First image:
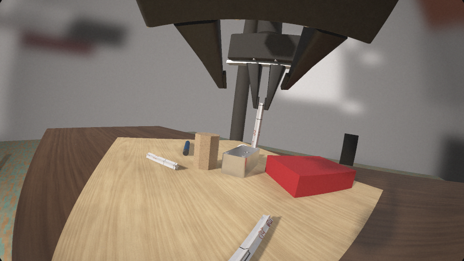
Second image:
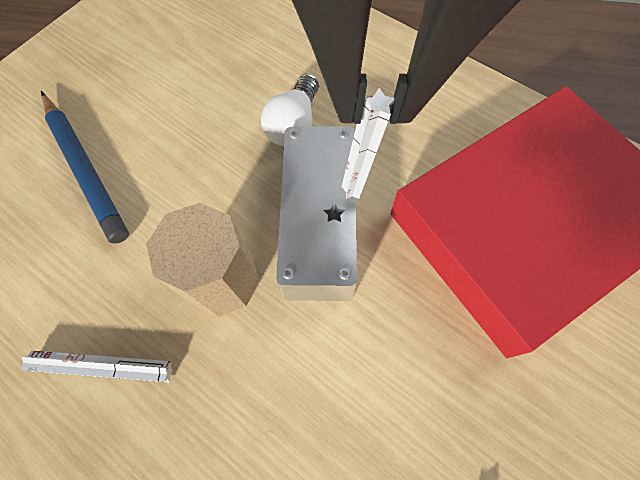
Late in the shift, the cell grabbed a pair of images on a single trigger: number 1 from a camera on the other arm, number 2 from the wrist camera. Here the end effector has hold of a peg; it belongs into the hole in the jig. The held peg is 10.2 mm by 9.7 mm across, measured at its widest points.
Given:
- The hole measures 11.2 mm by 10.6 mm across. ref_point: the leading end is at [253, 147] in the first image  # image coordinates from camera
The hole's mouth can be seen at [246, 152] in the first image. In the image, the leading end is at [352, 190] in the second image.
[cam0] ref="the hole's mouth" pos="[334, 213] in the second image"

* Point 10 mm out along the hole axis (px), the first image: [247, 146]
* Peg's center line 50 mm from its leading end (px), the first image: [259, 117]
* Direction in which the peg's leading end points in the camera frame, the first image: [-0.14, 0.97, 0.22]
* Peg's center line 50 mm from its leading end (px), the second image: [368, 138]
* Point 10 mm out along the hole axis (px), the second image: [334, 204]
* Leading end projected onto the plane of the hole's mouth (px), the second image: [351, 198]
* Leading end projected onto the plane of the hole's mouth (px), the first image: [253, 152]
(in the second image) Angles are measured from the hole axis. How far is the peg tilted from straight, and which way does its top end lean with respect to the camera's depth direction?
5 degrees, top end toward the camera
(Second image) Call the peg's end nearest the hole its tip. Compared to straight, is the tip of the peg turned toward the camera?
No
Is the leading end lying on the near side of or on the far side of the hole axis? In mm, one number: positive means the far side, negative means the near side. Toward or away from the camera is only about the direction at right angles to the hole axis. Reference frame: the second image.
9
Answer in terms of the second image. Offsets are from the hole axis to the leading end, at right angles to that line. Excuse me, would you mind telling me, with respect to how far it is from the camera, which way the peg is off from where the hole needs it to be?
Too far from the camera
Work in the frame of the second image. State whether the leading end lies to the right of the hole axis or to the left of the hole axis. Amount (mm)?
Right, 8 mm
